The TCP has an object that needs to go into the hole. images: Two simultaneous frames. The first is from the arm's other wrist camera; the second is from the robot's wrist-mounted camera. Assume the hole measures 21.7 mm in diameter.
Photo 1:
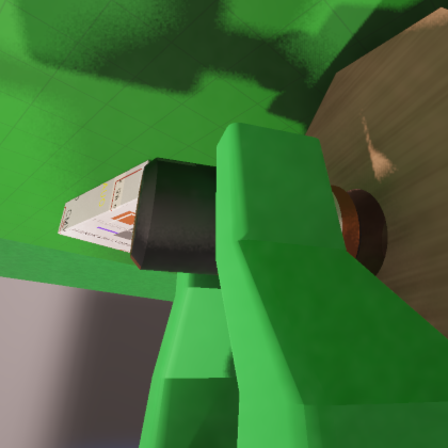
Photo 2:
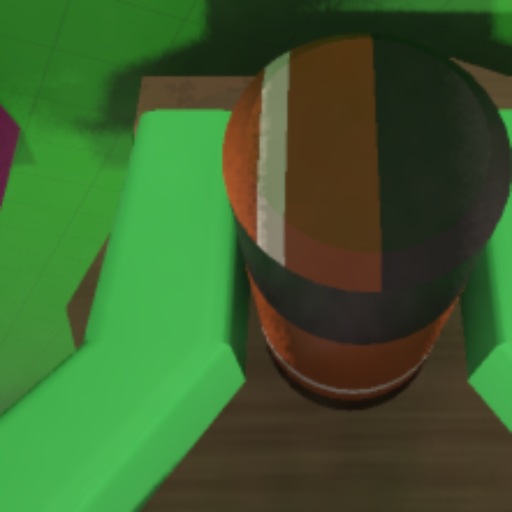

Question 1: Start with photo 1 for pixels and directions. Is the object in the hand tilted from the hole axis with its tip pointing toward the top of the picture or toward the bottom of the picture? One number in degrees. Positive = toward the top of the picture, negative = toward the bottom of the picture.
0.0
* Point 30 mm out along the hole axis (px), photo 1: x=228, y=221
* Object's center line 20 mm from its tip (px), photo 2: x=355, y=253
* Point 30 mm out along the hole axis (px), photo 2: x=357, y=232
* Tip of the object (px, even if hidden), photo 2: x=349, y=310
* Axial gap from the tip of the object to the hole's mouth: 5 mm
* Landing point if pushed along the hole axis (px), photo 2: x=347, y=320
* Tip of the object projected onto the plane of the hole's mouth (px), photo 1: x=352, y=235
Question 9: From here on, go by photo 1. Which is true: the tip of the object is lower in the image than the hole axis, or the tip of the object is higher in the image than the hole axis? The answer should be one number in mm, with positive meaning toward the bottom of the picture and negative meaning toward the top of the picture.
0
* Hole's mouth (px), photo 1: x=352, y=235
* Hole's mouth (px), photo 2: x=348, y=320
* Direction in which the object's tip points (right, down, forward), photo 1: [0.95, 0.16, 0.26]
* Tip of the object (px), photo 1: x=335, y=233
